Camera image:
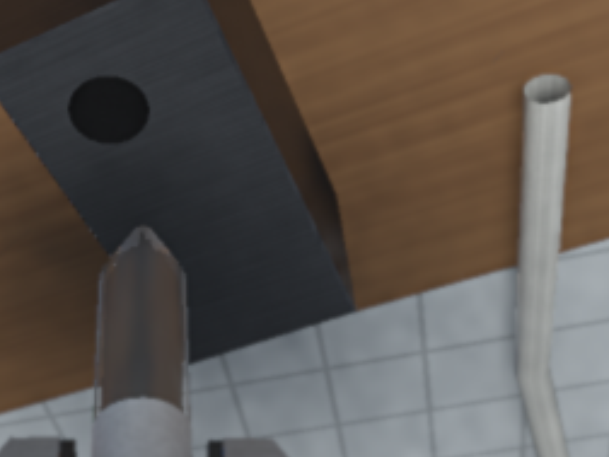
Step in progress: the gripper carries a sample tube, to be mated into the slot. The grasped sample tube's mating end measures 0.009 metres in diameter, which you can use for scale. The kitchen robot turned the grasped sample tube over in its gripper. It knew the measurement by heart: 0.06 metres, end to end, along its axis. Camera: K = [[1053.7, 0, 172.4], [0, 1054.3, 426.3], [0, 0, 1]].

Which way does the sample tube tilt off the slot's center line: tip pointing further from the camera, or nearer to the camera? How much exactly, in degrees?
further, 6°
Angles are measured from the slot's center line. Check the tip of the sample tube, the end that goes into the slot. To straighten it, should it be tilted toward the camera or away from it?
Toward the camera
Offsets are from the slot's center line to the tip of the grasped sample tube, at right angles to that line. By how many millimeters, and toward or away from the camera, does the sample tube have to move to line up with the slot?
2.6 mm away from the camera.
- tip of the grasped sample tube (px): (143, 234)
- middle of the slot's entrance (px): (108, 110)
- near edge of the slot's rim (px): (108, 75)
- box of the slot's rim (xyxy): [68, 75, 149, 144]
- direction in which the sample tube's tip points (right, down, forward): [-0.02, -0.74, 0.68]
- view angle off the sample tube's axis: 37°
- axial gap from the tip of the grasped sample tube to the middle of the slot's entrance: 25.3 mm
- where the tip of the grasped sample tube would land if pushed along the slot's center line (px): (142, 94)
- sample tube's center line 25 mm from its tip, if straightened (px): (143, 415)
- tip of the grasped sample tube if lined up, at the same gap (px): (105, 251)
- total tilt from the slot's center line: 6°
